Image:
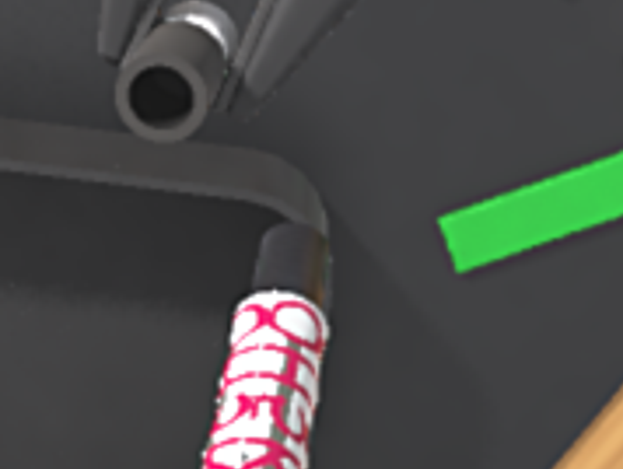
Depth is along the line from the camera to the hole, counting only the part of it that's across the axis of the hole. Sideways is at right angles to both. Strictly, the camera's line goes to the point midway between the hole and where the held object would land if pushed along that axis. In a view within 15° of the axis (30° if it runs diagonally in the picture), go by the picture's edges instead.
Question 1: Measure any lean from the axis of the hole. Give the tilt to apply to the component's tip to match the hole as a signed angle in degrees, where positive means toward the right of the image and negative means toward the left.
+7°
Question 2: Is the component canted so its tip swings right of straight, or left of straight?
Left
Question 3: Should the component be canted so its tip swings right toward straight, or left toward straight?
Right
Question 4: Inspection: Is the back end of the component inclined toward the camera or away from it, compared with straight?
The back end is inclined 16° away from the camera.
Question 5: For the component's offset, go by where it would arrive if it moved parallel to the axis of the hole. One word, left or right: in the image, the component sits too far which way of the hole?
right
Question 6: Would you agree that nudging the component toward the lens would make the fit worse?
No
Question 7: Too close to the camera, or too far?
Too far.
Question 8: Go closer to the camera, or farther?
Closer.
